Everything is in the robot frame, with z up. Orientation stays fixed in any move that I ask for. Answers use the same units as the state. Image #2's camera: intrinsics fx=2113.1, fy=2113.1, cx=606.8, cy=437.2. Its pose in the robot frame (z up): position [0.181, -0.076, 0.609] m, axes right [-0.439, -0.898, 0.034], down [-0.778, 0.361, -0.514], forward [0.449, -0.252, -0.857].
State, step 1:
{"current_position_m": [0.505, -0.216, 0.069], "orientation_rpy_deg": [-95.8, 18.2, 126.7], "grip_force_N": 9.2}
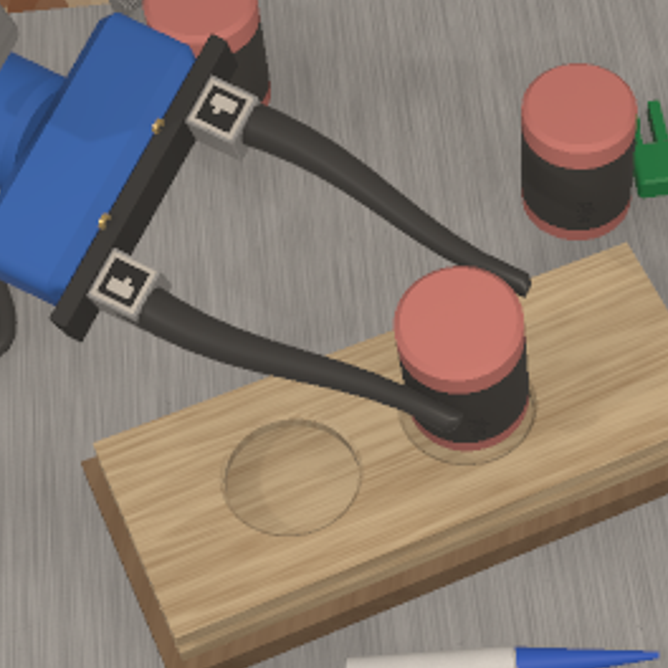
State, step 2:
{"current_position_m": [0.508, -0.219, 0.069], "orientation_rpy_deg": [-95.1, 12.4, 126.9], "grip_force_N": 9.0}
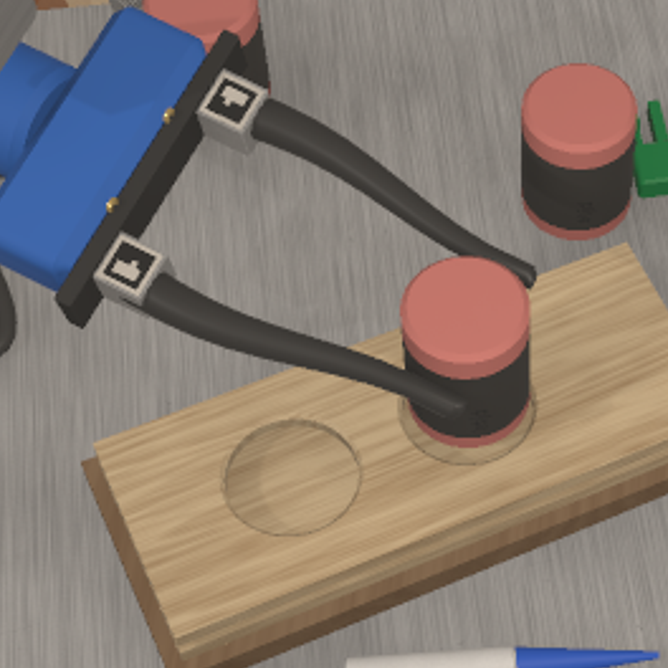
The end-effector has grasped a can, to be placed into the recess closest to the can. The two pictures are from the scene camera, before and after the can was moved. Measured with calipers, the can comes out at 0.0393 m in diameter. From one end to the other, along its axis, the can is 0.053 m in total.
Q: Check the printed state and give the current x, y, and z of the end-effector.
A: [0.508, -0.219, 0.069]

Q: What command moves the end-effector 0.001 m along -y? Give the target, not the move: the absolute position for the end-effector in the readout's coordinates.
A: [0.508, -0.220, 0.069]

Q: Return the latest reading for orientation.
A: [-95.1, 12.4, 126.9]

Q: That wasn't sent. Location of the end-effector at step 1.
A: [0.505, -0.216, 0.069]
